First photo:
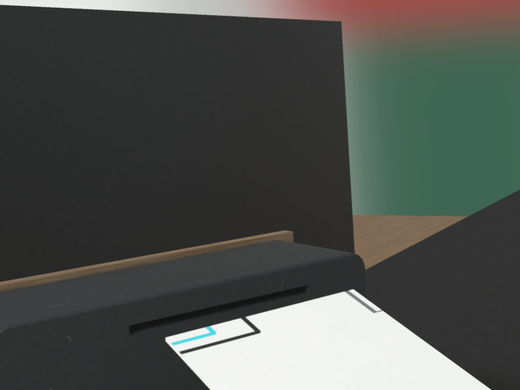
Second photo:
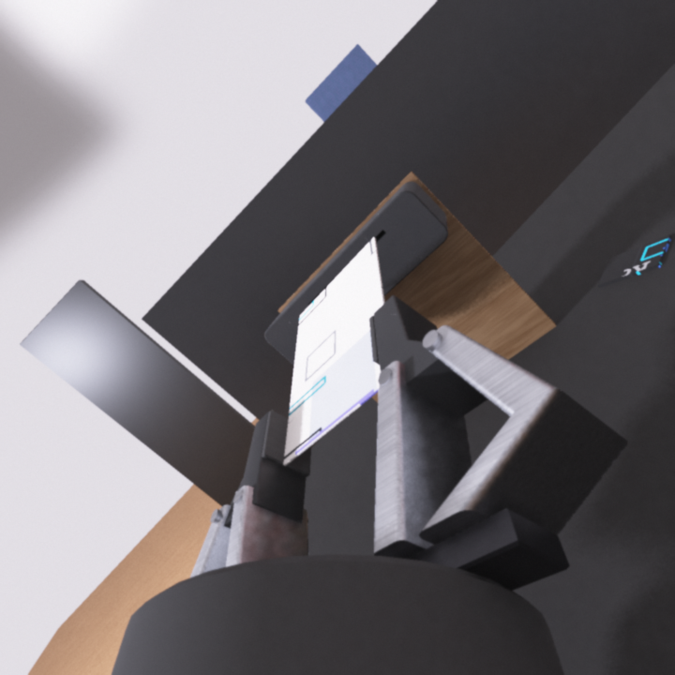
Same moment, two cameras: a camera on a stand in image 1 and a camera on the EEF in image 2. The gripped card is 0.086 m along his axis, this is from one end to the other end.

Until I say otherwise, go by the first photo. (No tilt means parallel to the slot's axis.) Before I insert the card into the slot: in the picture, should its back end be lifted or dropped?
Lifted
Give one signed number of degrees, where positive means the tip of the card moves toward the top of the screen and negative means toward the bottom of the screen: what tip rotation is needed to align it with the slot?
-17
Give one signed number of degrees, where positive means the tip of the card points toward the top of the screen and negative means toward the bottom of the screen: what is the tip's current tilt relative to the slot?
17
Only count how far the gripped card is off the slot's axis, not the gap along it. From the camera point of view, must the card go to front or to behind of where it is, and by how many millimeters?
To behind, 1 mm
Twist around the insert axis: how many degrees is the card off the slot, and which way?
2°, counterclockwise
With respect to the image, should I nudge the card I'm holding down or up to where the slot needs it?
down
